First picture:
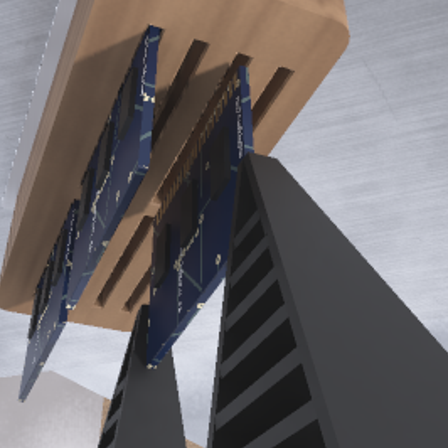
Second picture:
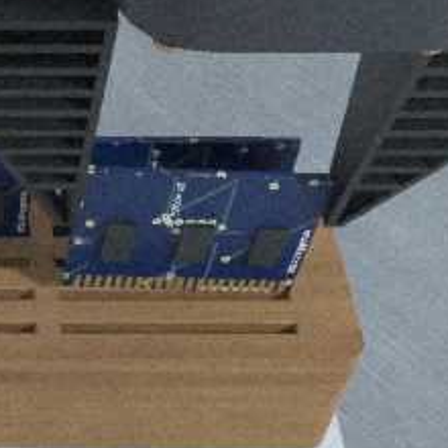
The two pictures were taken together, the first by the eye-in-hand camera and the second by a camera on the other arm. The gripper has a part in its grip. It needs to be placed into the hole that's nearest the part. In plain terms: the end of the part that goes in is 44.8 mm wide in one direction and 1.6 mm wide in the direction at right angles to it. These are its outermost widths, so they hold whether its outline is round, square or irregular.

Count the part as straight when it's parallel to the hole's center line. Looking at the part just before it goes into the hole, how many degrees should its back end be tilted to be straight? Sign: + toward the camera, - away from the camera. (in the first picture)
-2°

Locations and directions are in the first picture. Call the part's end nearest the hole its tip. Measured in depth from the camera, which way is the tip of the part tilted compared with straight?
Away from the camera

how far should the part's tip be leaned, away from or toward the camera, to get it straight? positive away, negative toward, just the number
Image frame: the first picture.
-2°
